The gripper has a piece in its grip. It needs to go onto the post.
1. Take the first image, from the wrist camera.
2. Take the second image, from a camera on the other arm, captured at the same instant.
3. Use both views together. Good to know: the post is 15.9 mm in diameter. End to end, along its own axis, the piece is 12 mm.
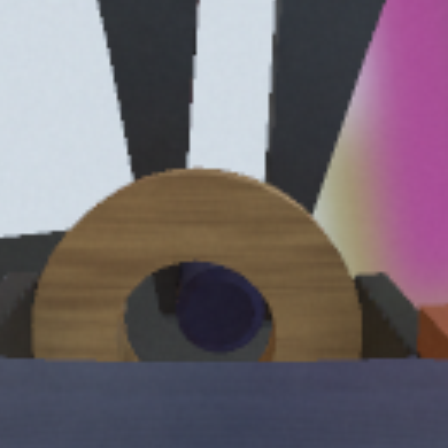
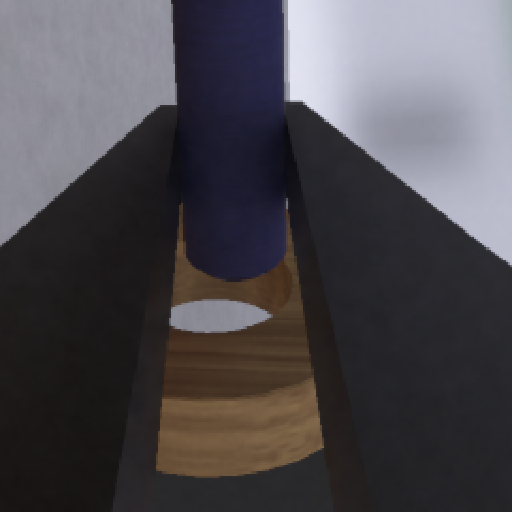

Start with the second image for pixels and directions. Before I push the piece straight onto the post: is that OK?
No. Shift the piece 4 mm right. Then push it straight on.
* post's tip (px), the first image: (220, 313)
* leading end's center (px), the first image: (198, 320)
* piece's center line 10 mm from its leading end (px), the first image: (196, 335)
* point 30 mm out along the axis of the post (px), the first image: (223, 364)
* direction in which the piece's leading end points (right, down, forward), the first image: [0.02, 0.03, 1.00]
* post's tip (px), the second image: (235, 258)
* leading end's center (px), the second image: (212, 280)
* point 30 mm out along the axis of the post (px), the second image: (241, 416)
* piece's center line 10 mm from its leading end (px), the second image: (213, 334)
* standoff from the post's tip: 4 mm
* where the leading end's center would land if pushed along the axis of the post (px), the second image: (211, 257)
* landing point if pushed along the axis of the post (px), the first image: (198, 314)

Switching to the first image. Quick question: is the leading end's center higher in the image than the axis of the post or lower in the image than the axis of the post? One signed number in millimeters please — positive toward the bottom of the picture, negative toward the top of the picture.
0

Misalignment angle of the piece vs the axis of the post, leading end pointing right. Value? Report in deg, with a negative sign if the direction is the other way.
+1
